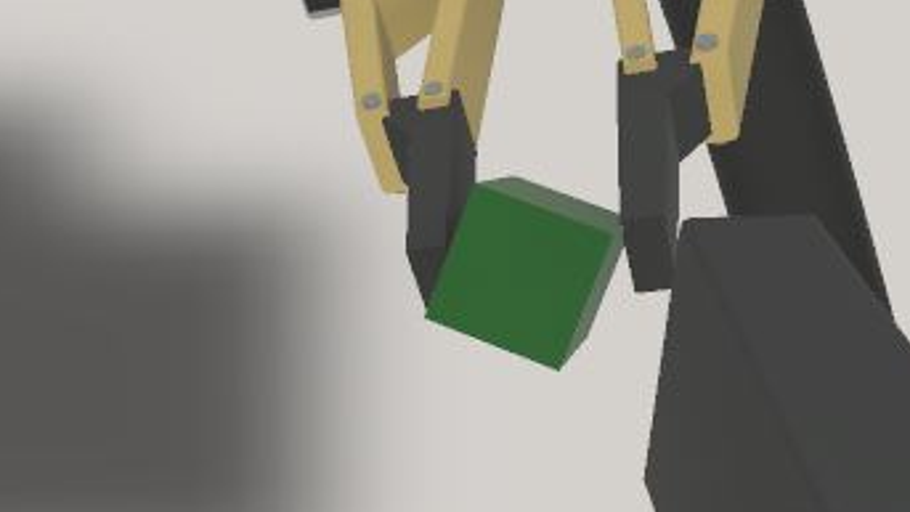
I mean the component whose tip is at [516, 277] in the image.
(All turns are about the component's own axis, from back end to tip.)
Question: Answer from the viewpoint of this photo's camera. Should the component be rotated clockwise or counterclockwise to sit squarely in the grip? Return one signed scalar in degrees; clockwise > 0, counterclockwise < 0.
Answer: -29

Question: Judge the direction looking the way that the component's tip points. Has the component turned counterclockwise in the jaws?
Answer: Yes

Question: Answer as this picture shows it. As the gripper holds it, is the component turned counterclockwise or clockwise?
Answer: Clockwise

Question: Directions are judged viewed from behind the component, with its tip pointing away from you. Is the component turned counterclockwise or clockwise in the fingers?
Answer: Counterclockwise
